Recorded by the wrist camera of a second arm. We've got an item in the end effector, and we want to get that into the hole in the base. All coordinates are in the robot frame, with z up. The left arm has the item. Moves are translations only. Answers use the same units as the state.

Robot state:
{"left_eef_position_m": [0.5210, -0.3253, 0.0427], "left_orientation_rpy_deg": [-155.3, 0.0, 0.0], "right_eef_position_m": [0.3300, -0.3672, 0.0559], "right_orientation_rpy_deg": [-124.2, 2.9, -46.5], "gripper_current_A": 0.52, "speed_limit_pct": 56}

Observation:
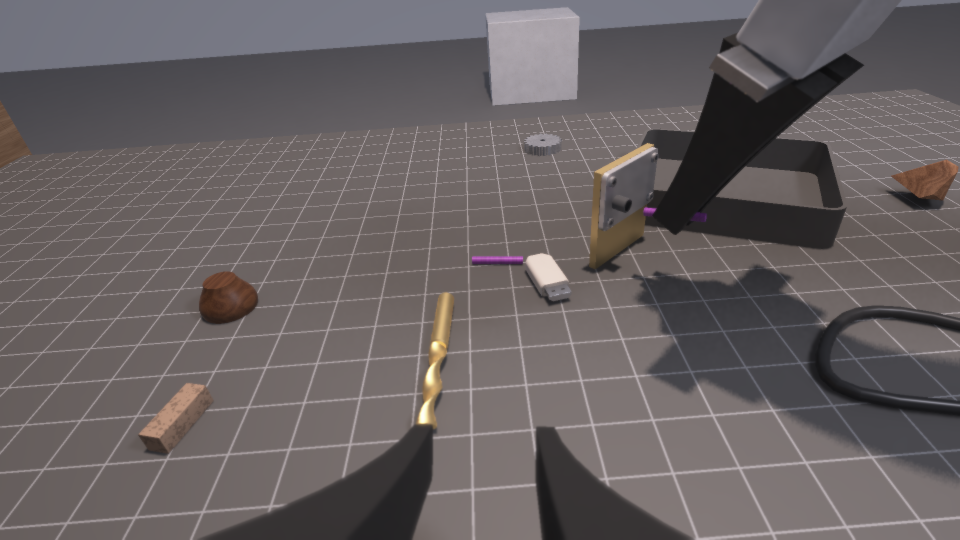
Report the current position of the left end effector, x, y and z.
[0.5210, -0.3253, 0.0427]
